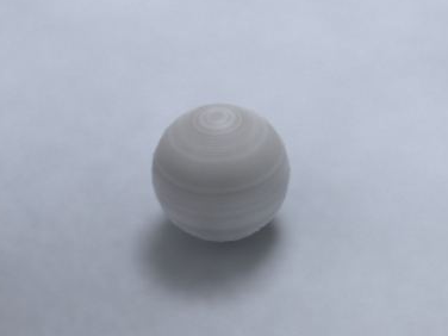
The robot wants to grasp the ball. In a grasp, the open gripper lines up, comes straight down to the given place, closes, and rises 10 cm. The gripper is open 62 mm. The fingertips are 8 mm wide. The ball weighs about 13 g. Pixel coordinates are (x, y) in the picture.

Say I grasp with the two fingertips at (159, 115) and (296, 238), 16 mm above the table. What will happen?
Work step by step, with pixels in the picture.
Way in: clear.
The fingers overlap it by 19 mm from their tips.
Width at the pads: 34 mm
Once gripped, the pads press on it head-on.
Weight: about 13 g
Center of mass: (221, 171), 1 mm horizontally from the middle of where it's gripped
The pads can hold that.
Answer: It's held firmly, and lifts cleanly.
